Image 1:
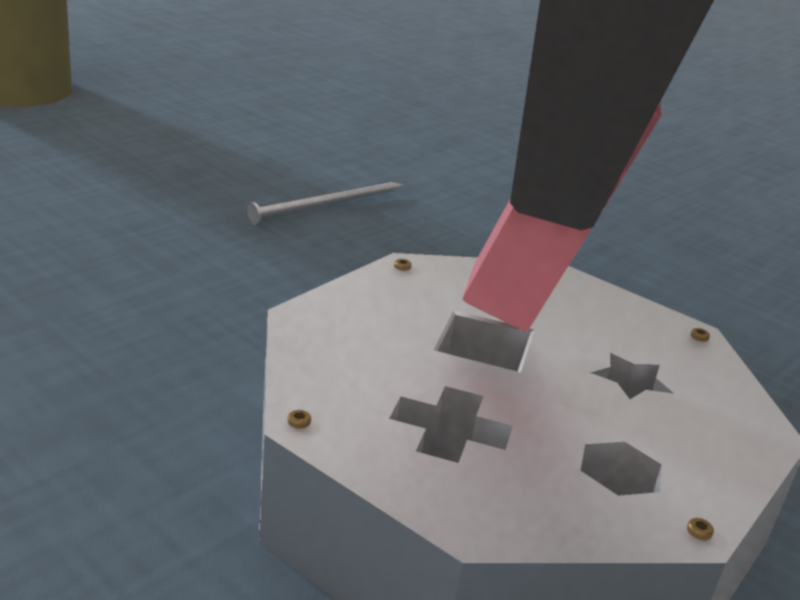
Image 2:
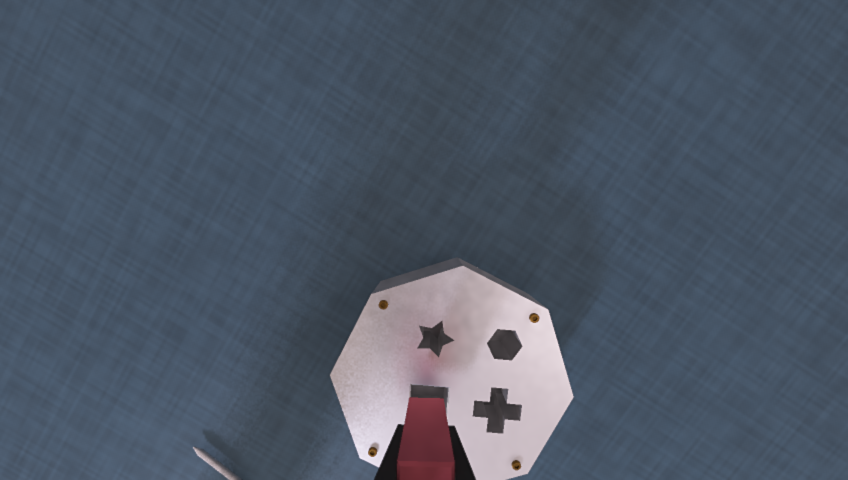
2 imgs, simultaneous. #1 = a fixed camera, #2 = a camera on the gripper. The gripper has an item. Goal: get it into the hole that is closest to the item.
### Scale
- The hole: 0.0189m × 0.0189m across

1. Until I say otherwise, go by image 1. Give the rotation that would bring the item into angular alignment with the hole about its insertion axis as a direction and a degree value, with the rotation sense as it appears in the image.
clockwise 4 deg
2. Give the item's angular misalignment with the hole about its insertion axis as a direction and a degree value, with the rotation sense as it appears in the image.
anticlockwise 4 deg
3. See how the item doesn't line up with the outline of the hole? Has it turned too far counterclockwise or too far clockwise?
counterclockwise
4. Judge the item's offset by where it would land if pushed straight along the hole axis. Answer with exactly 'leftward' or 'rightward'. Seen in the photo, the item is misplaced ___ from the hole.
rightward
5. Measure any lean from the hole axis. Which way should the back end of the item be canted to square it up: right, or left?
It should be canted left.
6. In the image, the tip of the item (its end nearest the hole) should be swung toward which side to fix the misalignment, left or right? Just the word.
right
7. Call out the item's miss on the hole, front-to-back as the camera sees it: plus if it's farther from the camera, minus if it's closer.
+1.0 mm
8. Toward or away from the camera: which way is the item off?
Away from the camera
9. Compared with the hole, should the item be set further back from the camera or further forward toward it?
Further forward
